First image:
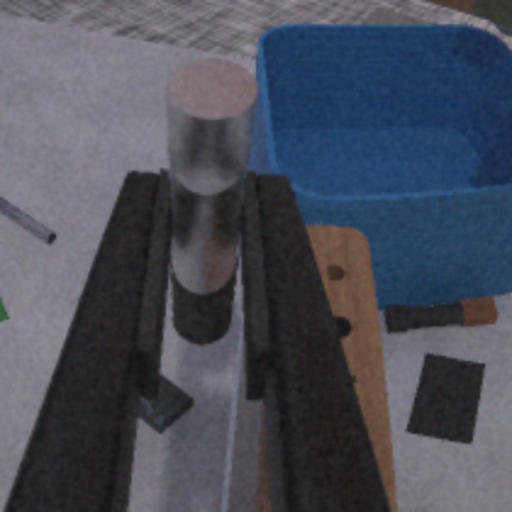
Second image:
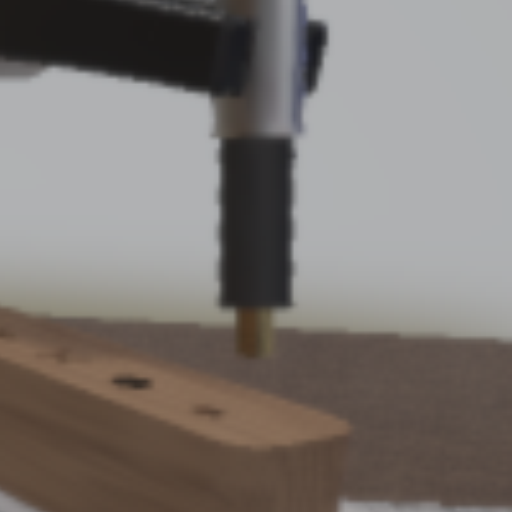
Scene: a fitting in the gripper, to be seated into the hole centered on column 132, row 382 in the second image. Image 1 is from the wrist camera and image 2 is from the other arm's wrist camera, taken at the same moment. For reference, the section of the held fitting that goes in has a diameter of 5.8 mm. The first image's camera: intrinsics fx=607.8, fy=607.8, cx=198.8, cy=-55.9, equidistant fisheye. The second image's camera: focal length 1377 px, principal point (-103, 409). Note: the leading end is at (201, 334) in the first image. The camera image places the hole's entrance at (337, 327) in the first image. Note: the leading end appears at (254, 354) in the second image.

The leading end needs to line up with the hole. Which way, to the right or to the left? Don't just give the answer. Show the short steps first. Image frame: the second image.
Leading end at (254, 354), hole at (132, 382)
Gap along the axis ≈ 0.5 mm
Pushed straight in, it lands at (253, 357)
Its miss has a component of 118.2 px to the right
Scale that way ≈ 6.98 px/mm
Offset = 118.2 / 6.98 = 16.9 mm
Answer: Left
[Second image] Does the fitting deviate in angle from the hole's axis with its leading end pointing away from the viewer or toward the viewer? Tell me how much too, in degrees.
4° toward
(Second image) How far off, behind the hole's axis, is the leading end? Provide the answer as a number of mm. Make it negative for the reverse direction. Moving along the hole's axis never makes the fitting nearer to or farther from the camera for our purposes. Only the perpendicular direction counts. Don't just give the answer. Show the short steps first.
The second image: leading end at (254, 354), hole at (132, 382)
The first image: leading end at (201, 334), hole at (337, 327)
Let g be the gap along the axis, d the offset away from the second image's camera, and s the offset to the right in the second image
s ≈ 16.9 mm
In the second image it looks 5.9 mm out along the axis: 0.97 g + 0.25 d - 0.01 s = 5.9
In the first image it looks -9.4 mm out along the axis: 0.57 g - 0.72 d + 0.39 s = -9.4
Solving: g = 0.4 mm, d = 22.6 mm
Answer: 22.6
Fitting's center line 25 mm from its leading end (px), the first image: (203, 275)
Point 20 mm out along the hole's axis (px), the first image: (355, 270)
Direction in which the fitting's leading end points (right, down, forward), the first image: [-0.02, 0.88, 0.48]
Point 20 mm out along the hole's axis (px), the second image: (145, 240)
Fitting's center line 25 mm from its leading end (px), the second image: (256, 189)
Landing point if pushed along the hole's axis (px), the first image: (201, 335)
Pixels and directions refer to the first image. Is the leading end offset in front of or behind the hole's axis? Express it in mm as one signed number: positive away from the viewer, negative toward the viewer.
-7.0
